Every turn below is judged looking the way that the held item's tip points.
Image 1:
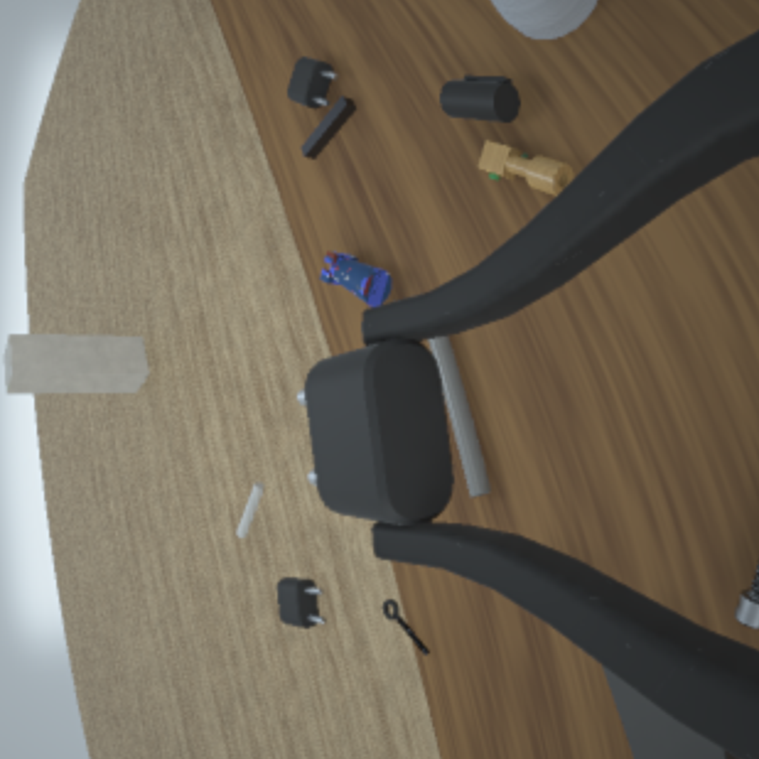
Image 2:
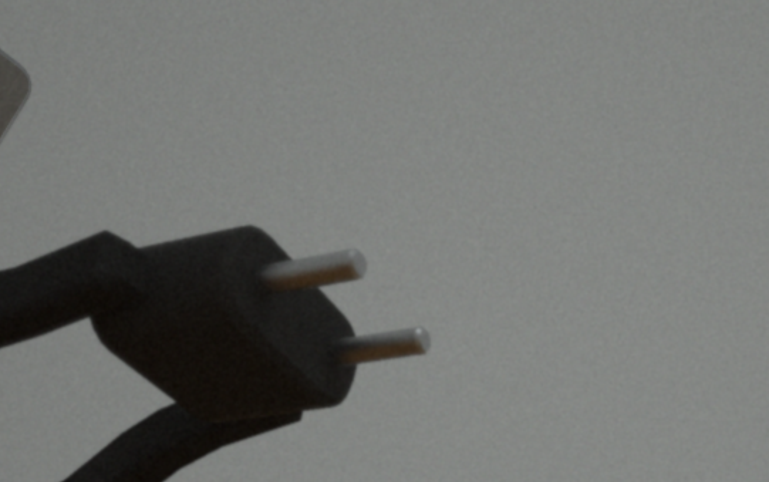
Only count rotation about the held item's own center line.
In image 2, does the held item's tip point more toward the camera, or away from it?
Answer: toward

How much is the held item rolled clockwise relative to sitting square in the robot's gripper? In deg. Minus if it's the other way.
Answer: -5
